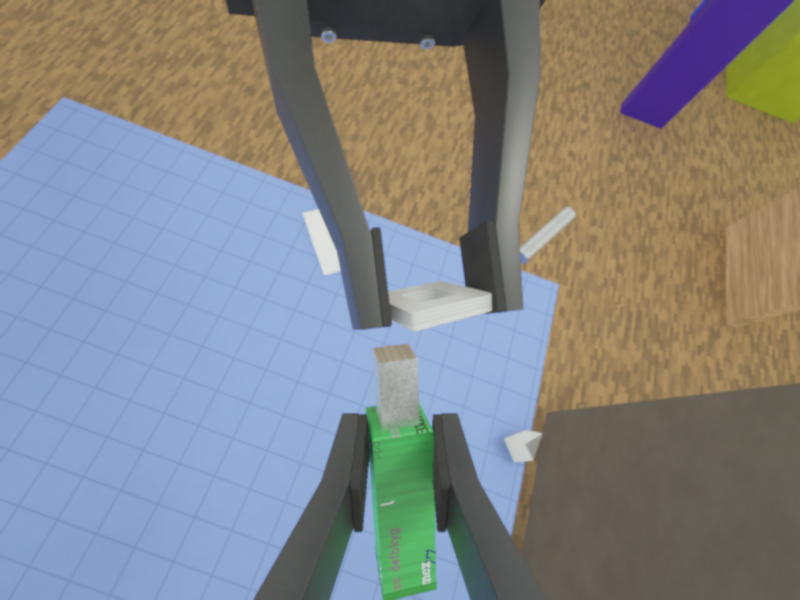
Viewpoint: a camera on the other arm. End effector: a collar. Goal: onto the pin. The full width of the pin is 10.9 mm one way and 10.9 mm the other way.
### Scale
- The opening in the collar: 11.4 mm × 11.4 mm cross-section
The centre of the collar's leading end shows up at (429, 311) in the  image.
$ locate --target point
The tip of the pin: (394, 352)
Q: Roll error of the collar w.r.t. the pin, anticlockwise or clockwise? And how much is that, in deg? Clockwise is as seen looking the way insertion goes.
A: 16 deg anticlockwise

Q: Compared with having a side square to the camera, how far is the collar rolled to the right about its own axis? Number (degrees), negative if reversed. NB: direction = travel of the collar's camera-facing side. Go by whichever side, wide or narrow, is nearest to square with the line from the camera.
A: 31

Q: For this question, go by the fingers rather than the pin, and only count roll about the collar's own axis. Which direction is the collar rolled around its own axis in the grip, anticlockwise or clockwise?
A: Anticlockwise

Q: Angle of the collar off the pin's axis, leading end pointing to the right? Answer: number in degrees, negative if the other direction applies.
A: 3

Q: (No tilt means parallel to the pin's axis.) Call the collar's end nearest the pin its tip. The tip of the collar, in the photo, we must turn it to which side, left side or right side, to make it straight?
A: left

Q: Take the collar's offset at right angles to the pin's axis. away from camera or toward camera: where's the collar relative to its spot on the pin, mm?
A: away from camera, 2.0 mm

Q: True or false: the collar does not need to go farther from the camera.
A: True
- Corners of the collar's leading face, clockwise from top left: (371, 311), (441, 295), (493, 311), (413, 332)
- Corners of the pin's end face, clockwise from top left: (372, 347), (408, 343), (417, 358), (378, 363)
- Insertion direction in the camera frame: [0.04, 0.96, 0.27]
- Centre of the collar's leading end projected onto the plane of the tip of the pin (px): (430, 348)
